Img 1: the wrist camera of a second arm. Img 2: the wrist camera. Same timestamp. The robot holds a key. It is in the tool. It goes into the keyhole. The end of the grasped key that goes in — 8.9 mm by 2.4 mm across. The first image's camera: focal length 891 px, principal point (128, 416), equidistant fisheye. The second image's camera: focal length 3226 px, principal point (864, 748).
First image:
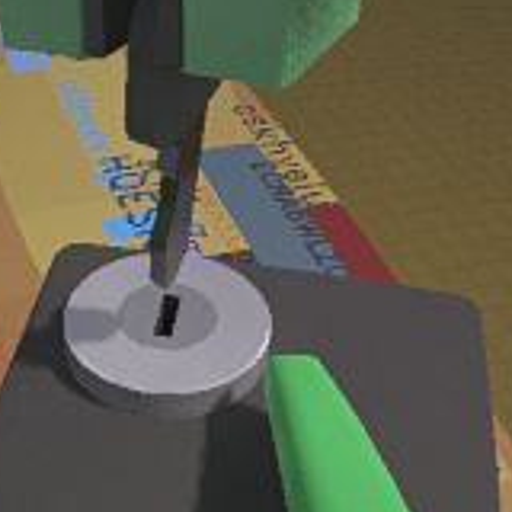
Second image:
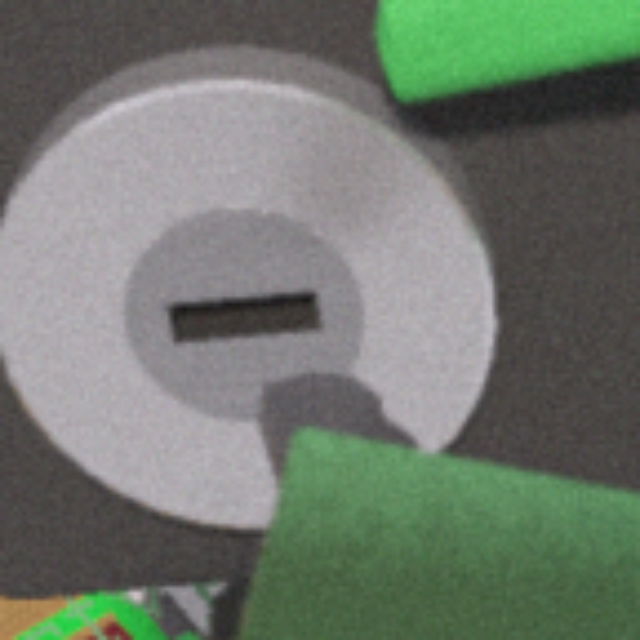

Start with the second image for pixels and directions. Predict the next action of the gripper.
Swing the key's back end 9° left and 7° to the far side, pivoting on its tip. Turn it 16° counterclockwise, as seen from its back end. Move the key 5.5 mm left and 1.6 mm to the far side. Then push it straight in.
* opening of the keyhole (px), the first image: (167, 315)
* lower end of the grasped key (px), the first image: (163, 280)
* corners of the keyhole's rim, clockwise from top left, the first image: (163, 294), (181, 296), (171, 337), (152, 335)
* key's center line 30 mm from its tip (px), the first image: (182, 110)
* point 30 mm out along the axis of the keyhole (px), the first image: (172, 141)
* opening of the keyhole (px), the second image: (244, 317)
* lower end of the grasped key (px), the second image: (329, 392)
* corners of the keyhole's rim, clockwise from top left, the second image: (166, 303), (316, 289), (322, 330), (173, 344)
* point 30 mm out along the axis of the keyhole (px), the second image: (213, 564)
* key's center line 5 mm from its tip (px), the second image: (340, 424)
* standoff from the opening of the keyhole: 11.6 mm
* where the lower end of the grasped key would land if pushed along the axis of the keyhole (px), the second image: (336, 304)
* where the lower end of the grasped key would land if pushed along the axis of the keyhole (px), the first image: (162, 341)
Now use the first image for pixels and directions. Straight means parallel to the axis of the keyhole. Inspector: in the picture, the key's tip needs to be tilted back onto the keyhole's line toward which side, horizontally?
Right
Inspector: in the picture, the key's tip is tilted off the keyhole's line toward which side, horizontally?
Left
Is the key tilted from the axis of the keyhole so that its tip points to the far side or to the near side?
far side
